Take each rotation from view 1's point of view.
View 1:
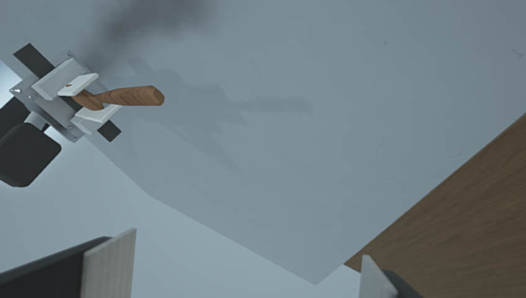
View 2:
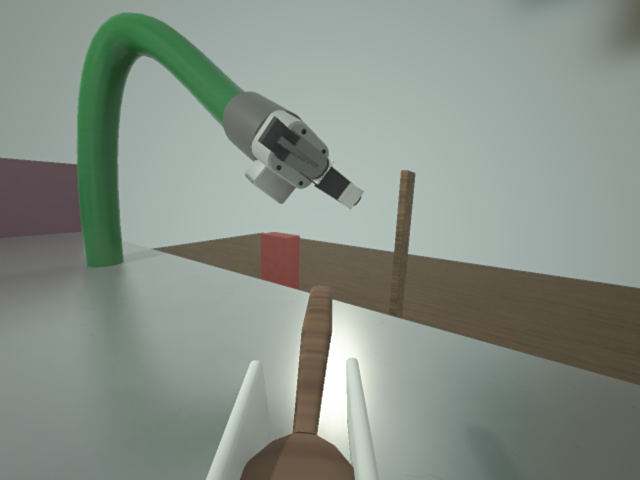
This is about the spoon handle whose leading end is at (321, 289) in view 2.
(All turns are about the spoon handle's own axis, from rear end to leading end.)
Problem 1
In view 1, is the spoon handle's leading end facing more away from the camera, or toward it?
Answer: Toward

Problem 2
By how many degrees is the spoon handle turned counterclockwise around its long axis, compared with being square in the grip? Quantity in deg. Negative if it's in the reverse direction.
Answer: 4.6
